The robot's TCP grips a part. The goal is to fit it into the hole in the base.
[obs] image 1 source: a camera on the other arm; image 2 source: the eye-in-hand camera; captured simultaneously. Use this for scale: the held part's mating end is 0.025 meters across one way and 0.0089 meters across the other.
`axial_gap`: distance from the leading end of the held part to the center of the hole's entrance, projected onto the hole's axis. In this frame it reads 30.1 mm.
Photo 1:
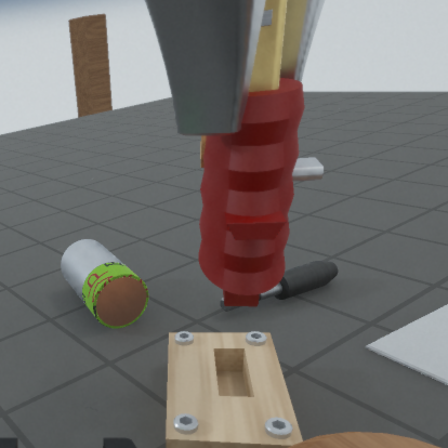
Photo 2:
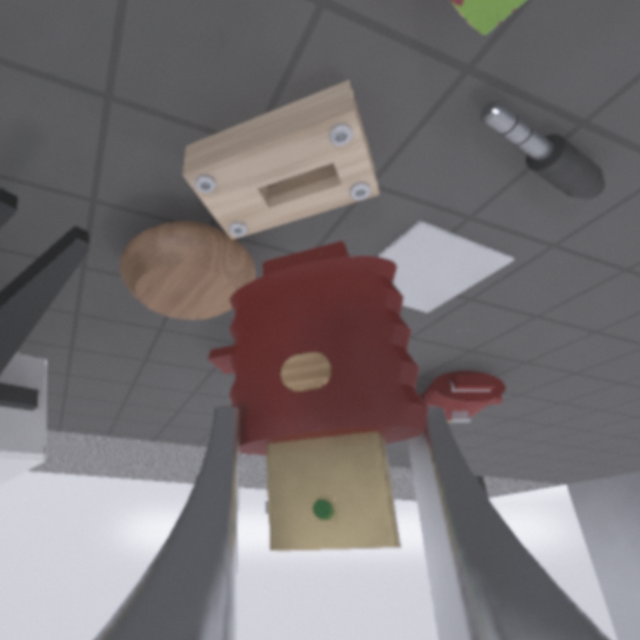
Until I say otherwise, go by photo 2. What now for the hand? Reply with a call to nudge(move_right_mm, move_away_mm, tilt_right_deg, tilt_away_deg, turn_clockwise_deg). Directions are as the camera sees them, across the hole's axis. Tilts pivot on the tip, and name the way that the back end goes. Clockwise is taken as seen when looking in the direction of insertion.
nudge(-0.5, -0.1, -1, -1, -2)
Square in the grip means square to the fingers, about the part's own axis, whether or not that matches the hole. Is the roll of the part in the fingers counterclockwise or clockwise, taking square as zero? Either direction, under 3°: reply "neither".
counterclockwise
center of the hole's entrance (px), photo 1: (232, 370)
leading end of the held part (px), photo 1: (237, 287)
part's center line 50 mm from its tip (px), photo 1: (250, 105)
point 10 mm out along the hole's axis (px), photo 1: (233, 345)
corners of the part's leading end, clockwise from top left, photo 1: (221, 271), (249, 271), (256, 306), (224, 306)
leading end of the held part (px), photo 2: (306, 258)
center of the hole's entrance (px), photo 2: (299, 186)
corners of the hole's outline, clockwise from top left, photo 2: (257, 188), (333, 162), (342, 184), (268, 208)
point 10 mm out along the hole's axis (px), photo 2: (300, 208)
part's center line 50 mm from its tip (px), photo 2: (321, 423)
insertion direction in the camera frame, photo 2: [0.01, -0.86, 0.51]
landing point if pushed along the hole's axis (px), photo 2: (300, 186)
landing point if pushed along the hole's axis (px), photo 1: (233, 369)
